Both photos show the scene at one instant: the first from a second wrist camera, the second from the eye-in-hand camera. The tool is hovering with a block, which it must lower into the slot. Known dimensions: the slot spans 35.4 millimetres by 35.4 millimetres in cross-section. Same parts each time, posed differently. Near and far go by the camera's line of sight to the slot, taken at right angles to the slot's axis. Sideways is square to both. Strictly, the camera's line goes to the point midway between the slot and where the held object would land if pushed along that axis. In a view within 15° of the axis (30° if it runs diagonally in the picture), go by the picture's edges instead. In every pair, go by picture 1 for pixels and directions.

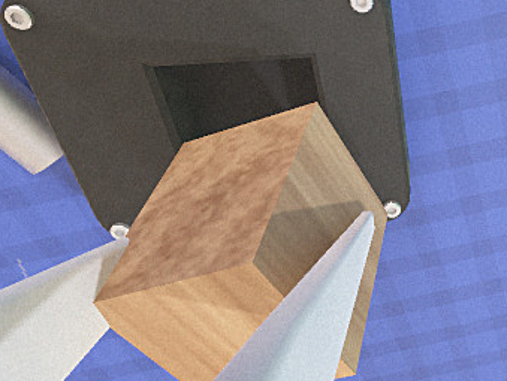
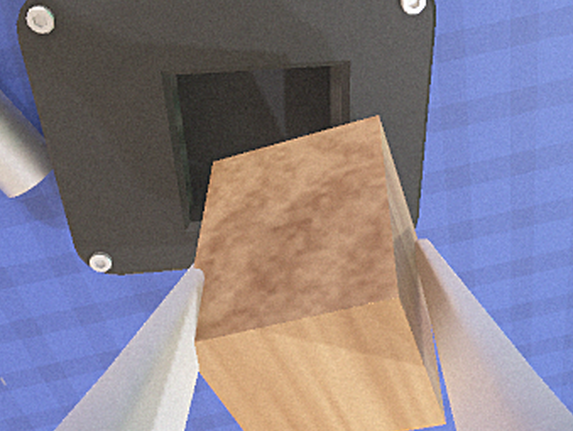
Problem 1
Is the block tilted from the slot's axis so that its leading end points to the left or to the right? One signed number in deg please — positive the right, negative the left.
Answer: 3

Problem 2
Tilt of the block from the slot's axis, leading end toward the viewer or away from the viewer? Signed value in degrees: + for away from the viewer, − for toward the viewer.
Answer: -11

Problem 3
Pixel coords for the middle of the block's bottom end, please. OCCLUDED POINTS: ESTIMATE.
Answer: (291, 180)

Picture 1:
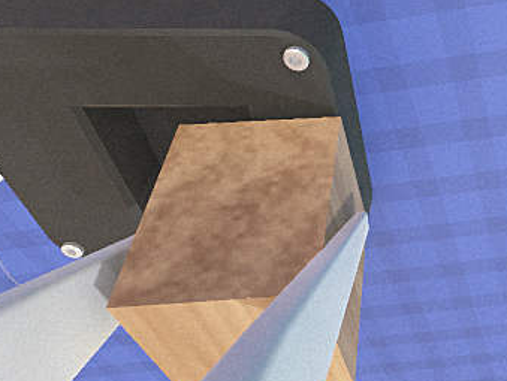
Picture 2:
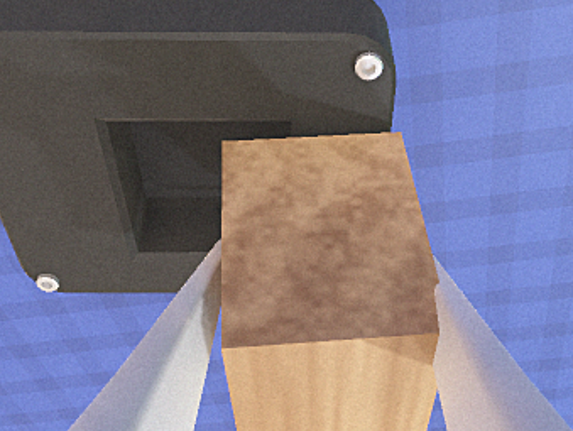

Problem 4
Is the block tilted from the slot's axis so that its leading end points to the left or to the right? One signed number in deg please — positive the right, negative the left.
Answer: -5

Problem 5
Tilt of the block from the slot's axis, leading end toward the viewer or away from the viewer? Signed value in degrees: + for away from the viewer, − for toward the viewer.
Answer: -1

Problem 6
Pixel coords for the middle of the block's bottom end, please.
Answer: (282, 177)

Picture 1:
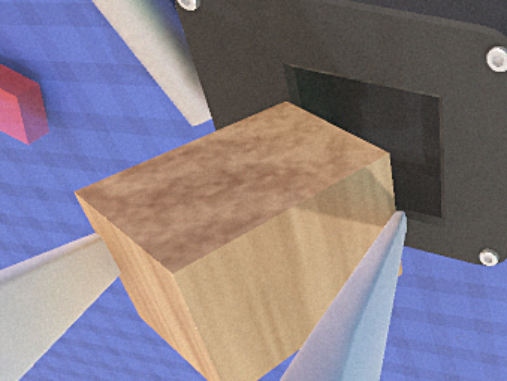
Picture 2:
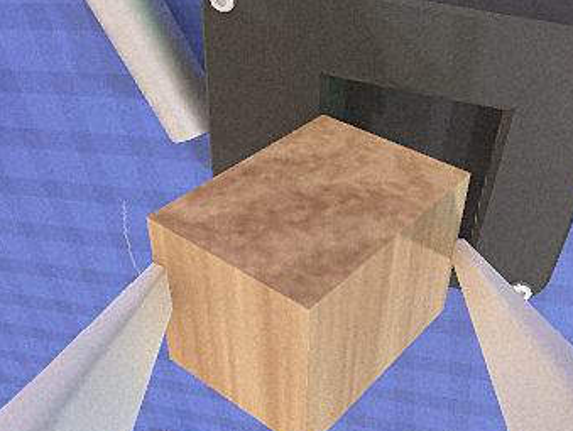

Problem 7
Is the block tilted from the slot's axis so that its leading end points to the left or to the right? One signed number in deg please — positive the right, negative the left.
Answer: 19

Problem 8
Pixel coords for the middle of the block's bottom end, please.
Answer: (345, 189)

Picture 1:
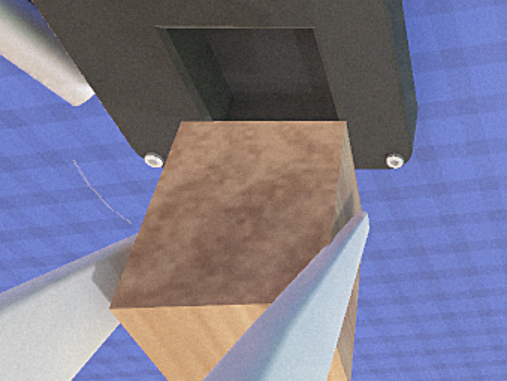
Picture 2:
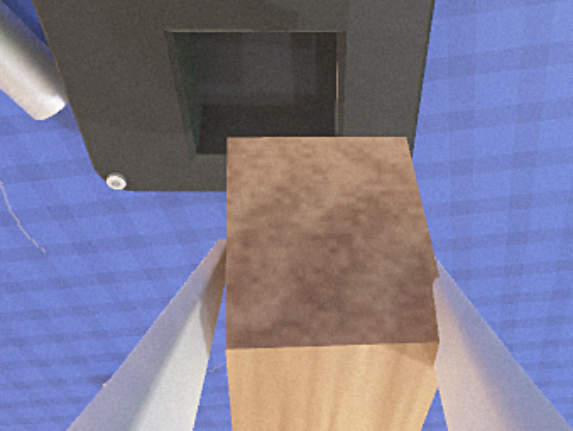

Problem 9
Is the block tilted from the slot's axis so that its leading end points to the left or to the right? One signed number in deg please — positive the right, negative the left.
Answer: -3

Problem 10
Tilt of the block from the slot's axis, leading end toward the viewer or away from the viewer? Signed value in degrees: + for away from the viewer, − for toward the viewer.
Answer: 4

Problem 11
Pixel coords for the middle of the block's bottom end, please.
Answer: (282, 177)

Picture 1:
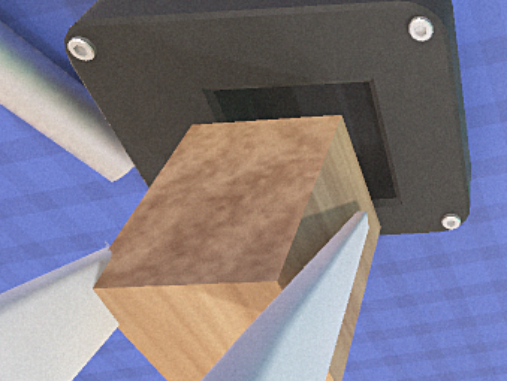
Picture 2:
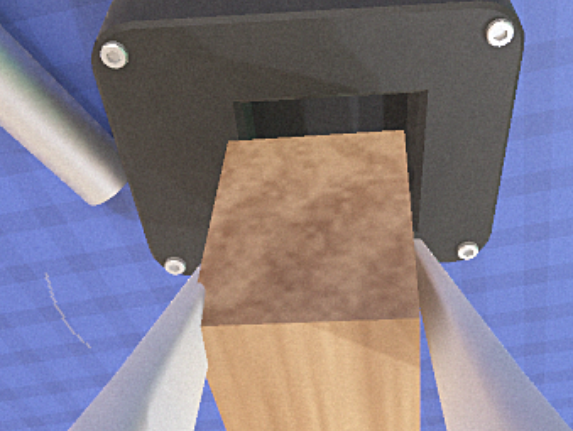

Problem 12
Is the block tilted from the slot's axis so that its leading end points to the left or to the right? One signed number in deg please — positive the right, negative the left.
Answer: 3

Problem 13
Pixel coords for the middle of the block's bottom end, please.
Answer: (293, 179)

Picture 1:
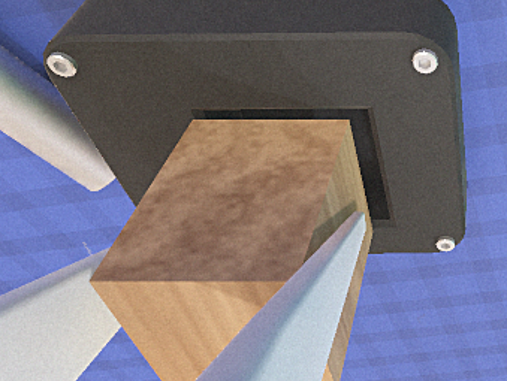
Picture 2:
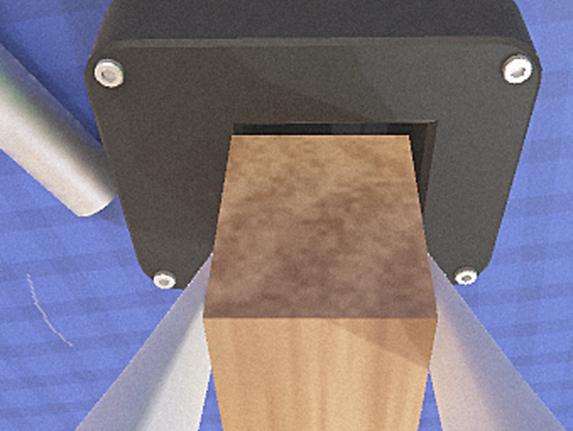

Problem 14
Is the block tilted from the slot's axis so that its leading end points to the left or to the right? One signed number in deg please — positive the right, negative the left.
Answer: 3

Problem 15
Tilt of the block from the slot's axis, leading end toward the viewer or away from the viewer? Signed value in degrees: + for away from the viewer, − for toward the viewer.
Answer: 3

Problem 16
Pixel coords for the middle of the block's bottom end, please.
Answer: (290, 180)
